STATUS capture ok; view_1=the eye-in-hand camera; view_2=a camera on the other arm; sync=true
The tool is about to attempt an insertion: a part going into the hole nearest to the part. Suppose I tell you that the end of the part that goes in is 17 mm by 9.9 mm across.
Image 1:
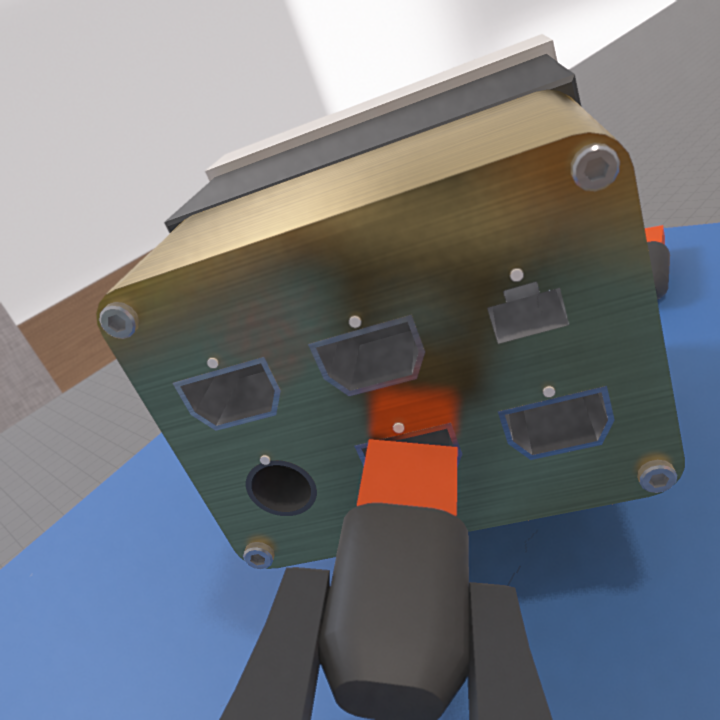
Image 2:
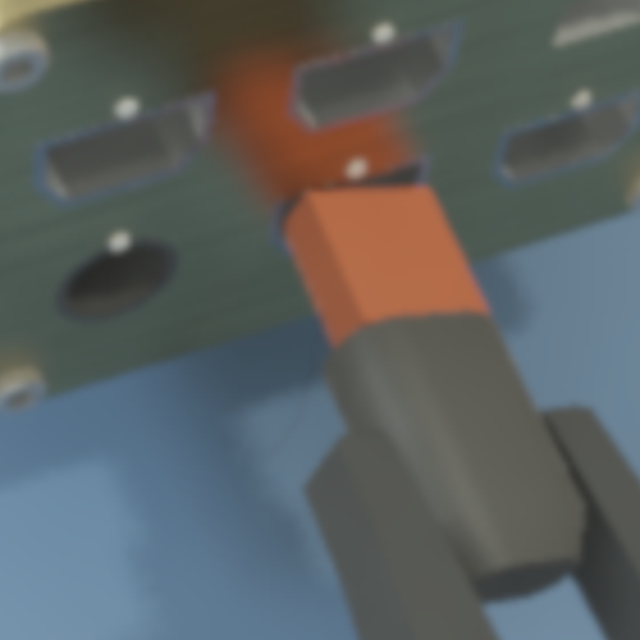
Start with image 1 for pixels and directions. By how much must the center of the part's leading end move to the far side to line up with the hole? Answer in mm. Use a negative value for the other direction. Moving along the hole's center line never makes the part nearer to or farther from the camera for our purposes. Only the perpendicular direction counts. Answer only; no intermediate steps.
-0.2
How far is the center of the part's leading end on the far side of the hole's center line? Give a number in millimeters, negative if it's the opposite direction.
0.2
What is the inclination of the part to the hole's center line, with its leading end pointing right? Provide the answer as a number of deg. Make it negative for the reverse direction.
1
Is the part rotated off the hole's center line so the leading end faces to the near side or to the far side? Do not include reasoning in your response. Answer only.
Near side
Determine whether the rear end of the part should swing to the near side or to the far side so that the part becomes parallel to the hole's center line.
Near side
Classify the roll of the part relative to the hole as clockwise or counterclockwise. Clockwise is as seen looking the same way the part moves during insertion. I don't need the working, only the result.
Clockwise
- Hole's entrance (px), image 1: [411, 459]
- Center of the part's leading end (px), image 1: [411, 461]
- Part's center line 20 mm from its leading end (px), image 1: [404, 540]
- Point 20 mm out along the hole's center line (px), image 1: [407, 532]
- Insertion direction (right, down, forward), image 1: [0.10, -0.50, 0.86]
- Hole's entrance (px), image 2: [347, 209]
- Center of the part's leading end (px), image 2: [348, 214]
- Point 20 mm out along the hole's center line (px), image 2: [421, 347]
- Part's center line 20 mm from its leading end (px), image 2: [414, 358]
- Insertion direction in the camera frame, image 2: [-0.37, -0.80, 0.47]
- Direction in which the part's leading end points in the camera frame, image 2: [-0.33, -0.83, 0.45]
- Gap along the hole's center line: 0.5 mm
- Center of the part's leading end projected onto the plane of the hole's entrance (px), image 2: [346, 210]
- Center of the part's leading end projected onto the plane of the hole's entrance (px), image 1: [411, 460]
